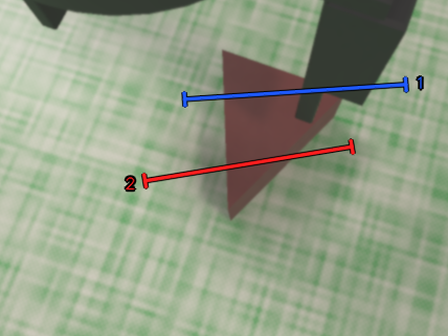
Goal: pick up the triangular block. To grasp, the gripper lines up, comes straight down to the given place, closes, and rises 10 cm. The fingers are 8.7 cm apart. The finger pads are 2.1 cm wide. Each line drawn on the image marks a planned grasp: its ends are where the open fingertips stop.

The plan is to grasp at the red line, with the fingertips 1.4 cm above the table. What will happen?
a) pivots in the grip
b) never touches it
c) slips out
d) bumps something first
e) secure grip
e
